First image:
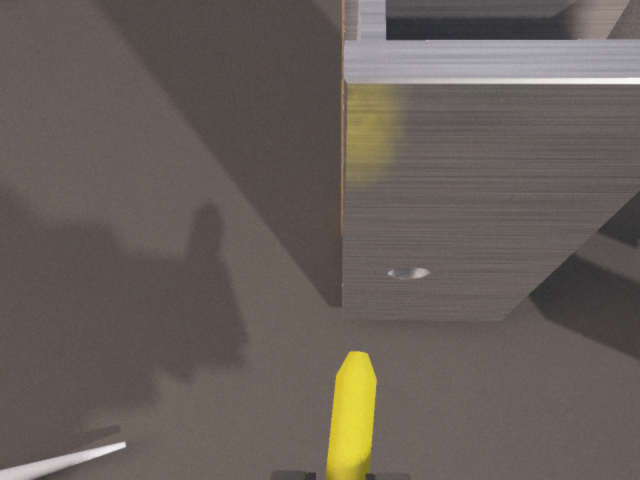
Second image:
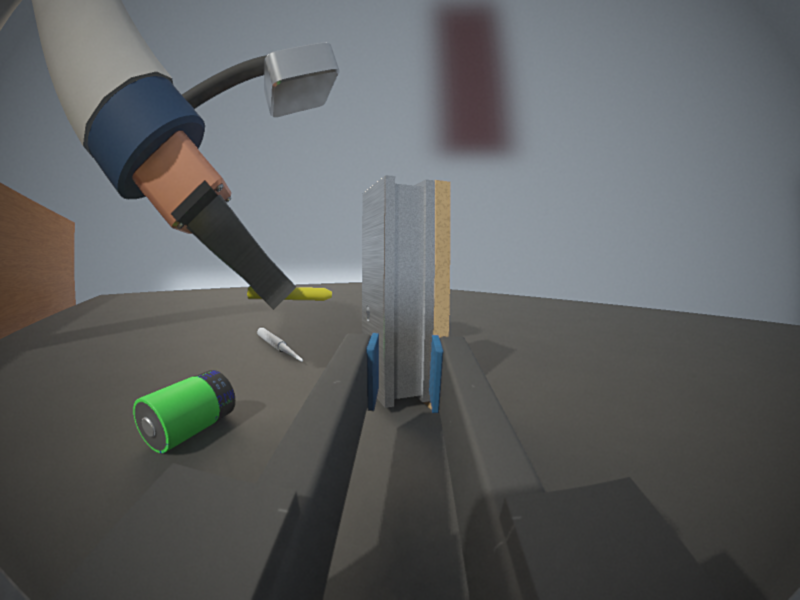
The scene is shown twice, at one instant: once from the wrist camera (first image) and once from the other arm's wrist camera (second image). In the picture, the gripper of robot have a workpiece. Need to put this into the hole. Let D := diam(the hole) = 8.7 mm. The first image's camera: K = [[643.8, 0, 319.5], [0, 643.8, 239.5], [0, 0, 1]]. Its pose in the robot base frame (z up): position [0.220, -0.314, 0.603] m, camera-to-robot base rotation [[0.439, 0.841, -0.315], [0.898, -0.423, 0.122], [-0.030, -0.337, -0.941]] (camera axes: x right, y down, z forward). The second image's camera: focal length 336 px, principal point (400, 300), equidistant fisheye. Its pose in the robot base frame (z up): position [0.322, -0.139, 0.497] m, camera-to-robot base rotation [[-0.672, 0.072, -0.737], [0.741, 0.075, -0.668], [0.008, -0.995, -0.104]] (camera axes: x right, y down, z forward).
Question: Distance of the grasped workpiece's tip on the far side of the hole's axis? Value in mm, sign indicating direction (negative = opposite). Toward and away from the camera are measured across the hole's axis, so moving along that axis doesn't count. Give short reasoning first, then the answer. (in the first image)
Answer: The first image: tip at (358, 353), hole at (408, 273)
The second image: tip at (331, 294), hole at (367, 313)
Let g be the gap along the axis, d the offset away from the first image's camera, and s the offset to the right in the first image
s ≈ -10.5 mm
In the first image it looks 15.1 mm out along the axis: 0.96 g + 0.29 d + 0.01 s = 15.1
In the second image it looks -12.0 mm across the axis (down is positive): 1.0 d + 0.08 s = -12.0
Solving: g = 19.2 mm, d = -11.2 mm
Final answer: -11.2
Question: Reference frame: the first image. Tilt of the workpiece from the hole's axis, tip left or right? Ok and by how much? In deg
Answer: 5° right
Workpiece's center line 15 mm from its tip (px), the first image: (351, 434)
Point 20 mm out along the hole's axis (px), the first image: (411, 366)
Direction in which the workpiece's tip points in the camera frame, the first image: [0.11, -0.92, 0.37]
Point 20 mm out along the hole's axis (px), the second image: (333, 314)
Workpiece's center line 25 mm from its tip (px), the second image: (290, 293)
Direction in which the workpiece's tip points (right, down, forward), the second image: [0.96, 0.02, 0.27]
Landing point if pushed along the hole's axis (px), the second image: (362, 293)
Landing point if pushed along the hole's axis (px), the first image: (358, 258)
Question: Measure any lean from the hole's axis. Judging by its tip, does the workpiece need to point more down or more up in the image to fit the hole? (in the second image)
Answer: up
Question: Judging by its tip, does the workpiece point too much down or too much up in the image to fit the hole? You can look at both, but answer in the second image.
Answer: down
